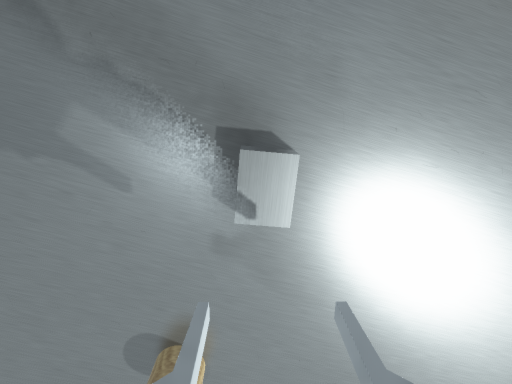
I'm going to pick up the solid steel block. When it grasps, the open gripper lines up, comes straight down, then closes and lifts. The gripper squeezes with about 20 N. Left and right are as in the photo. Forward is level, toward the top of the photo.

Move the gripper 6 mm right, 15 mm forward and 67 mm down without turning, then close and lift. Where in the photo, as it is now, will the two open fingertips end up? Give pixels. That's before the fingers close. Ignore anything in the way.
(231, 224) and (316, 224)

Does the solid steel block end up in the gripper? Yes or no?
No
